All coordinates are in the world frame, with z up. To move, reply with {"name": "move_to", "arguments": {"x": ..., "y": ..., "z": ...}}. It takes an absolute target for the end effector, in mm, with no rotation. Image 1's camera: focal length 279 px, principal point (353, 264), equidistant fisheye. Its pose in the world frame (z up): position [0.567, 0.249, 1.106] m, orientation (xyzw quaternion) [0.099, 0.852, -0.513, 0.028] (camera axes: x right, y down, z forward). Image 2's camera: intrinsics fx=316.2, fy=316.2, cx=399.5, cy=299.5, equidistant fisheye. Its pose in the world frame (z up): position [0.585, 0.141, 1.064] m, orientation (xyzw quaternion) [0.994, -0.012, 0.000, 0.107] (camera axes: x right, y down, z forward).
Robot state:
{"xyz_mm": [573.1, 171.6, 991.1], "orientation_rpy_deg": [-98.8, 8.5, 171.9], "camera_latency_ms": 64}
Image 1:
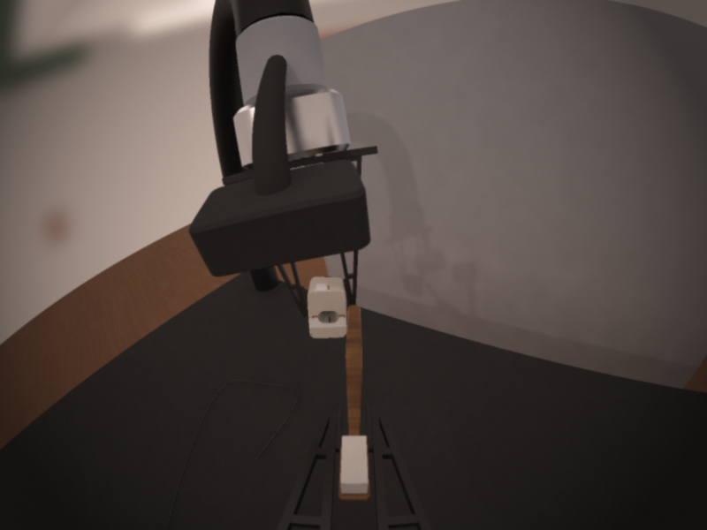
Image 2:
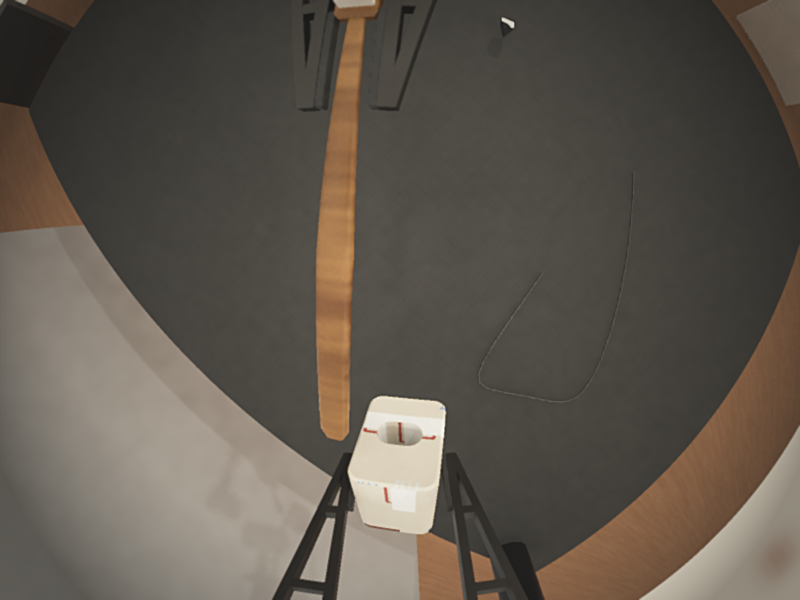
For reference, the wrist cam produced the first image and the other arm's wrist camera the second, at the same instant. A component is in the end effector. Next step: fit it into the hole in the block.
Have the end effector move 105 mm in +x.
{"name": "move_to", "arguments": {"x": 678.1, "y": 171.6, "z": 991.1}}
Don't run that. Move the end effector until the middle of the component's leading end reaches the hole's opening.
{"name": "move_to", "arguments": {"x": 594.8, "y": 166.6, "z": 981.9}}
